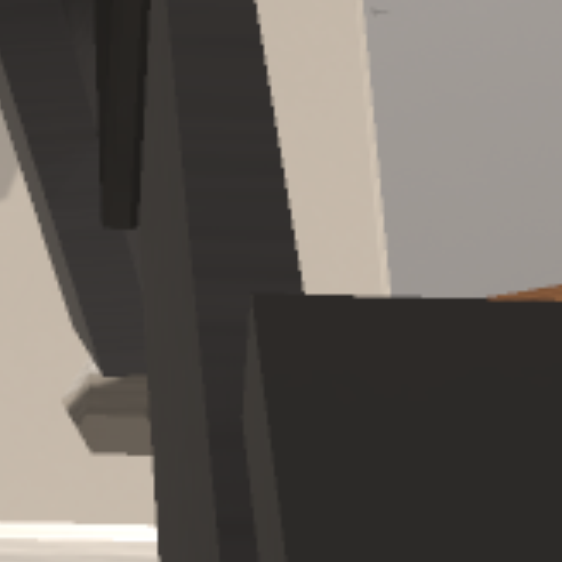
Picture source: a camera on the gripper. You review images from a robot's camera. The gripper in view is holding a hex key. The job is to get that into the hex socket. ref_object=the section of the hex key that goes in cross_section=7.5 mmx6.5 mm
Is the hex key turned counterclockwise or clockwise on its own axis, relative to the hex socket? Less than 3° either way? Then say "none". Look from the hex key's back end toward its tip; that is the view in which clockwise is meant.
none
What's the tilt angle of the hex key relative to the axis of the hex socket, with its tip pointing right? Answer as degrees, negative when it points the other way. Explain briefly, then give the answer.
Tip at (133, 326)
30 mm back along its center line: (64, 88)
If it were straight, that would be at (165, 44)
The difference has a component of 94.7 px left
At about 18.83 px/mm, that's 94.7 / 18.83 = 5.0 mm
Its back end leans asin(5.0 / 30) = 10° that way, so its tip points right
=> 10
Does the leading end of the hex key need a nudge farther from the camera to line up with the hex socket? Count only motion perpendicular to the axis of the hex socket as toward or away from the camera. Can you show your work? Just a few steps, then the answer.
Tip at (133, 326), hex socket at (123, 402)
Gap along the axis ≈ 12.0 mm
Pushed straight in, it lands at (123, 420)
Its miss has a component of 18.0 px closer to the camera
Scale that way ≈ 14.73 px/mm
Offset = 18.0 / 14.73 = 1.2 mm
=> Yes
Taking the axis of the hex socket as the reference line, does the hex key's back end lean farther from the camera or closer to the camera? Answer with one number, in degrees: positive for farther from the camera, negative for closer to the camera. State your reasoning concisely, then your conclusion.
If it were straight, the hex key would be seen about 29° from end-on
It's seen about 24° from end-on
Its back end leans 29 - 24 = 5° closer to the camera, so its tip points farther from the camera
=> -5
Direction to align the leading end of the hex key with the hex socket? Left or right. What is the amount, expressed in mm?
Left, 0.2 mm
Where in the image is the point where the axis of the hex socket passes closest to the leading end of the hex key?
(133, 308)
